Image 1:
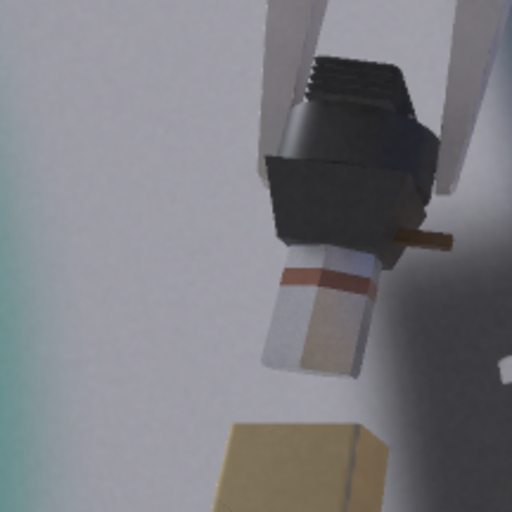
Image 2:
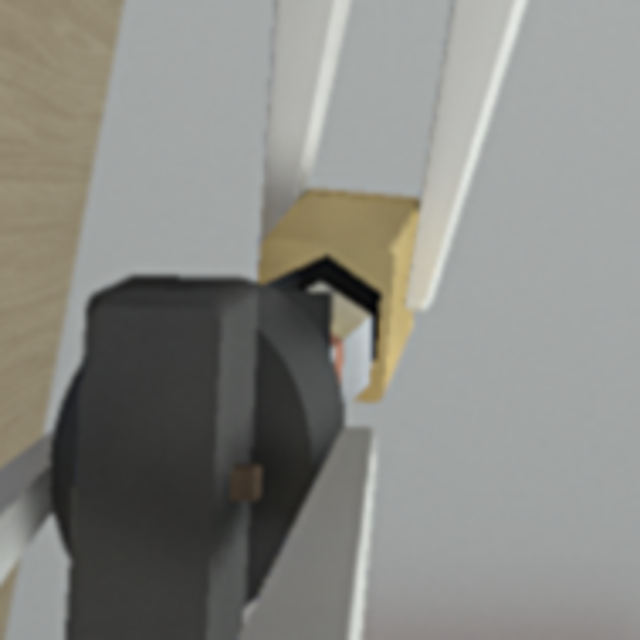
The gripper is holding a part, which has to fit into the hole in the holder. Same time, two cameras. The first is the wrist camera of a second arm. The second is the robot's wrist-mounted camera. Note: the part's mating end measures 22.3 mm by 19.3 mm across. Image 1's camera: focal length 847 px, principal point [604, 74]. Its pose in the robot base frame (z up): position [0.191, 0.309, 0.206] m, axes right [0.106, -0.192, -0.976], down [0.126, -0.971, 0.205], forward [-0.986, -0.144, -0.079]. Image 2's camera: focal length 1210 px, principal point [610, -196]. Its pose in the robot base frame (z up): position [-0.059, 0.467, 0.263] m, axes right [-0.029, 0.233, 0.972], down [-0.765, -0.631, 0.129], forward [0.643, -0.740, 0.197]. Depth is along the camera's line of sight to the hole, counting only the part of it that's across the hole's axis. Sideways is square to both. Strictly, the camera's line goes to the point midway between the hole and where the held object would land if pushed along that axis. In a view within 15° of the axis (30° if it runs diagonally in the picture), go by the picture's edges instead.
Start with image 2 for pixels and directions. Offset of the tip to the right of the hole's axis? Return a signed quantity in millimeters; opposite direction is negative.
2.2
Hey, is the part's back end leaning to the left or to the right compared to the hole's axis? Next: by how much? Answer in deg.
left, 9°
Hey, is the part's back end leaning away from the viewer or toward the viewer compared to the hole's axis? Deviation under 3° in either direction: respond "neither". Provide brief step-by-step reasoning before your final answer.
Tip at [320, 345]
50 mm back along its center line: [199, 446]
If it were straight, that would be at [228, 506]
The difference has a component of 33.4 px toward the viewer
At about 7.1 px/mm, that's 33.4 / 7.1 = 4.7 mm
Its back end leans asin(4.7 / 50) = 5° that way, so its tip points away from the viewer
=> toward
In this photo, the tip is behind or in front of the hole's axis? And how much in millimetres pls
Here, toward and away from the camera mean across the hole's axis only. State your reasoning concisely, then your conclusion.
Image 2: tip at [320, 345], hole at [321, 320]
Image 1: tip at [310, 372], hole at [315, 436]
Let g be the gap along the axis, d the offset away from image 2's camera, and s the offset to the right in image 2
s ≈ 2.2 mm
In image 2 it looks 3.6 mm out along the axis: 0.45 g + 0.89 d - 0.01 s = 3.6
In image 1 it looks 12.8 mm out along the axis: 0.99 g - 0.12 d - 0.11 s = 12.8
Solving: g = 12.9 mm, d = -2.4 mm
=> in front, 2.4 mm
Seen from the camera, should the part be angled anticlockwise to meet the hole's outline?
No
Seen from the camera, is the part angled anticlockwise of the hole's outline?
Yes
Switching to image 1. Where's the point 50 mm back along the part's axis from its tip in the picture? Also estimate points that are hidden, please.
[360, 157]
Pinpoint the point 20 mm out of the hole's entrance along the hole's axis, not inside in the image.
[331, 341]
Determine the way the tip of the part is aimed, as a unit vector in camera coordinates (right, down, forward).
[-0.10, 0.91, -0.41]
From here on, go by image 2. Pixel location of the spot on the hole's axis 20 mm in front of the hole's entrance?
[292, 369]
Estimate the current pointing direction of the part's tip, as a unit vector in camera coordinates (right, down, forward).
[0.10, 0.16, 0.98]
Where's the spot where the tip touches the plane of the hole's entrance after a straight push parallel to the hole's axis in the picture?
[337, 315]
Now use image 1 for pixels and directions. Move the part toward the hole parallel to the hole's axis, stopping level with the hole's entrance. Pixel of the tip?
[299, 435]
